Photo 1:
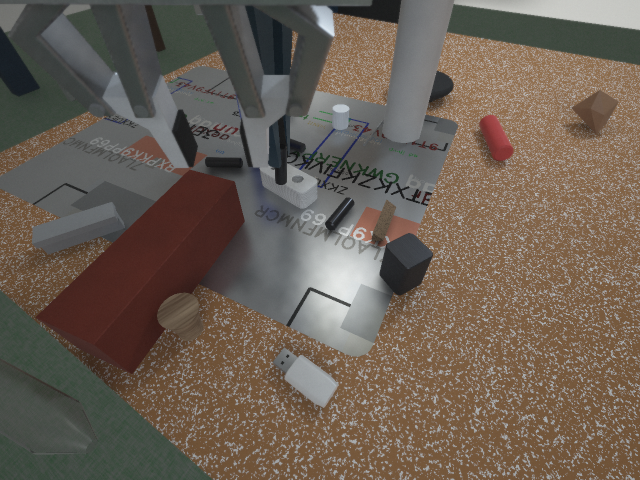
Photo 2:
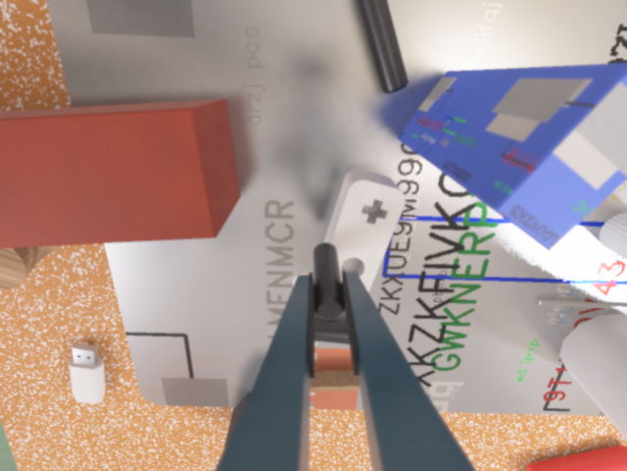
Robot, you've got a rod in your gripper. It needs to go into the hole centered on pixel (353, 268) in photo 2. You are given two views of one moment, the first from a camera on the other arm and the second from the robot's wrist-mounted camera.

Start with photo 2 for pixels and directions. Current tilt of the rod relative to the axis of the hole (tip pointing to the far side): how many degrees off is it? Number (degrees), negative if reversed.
-5
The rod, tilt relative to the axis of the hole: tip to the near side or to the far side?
near side
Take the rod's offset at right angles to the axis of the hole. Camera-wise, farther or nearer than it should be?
Nearer
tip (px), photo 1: [281, 182]
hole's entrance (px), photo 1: [297, 178]
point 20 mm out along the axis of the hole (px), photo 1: [296, 161]
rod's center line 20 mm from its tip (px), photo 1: [280, 165]
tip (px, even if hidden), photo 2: [325, 251]
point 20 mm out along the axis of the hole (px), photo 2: [358, 292]
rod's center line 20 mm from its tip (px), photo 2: [327, 277]
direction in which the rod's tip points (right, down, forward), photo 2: [-0.01, -0.49, 0.87]
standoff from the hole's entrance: 2.4 mm
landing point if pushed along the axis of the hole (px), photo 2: [324, 249]
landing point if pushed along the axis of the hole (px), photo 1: [281, 184]
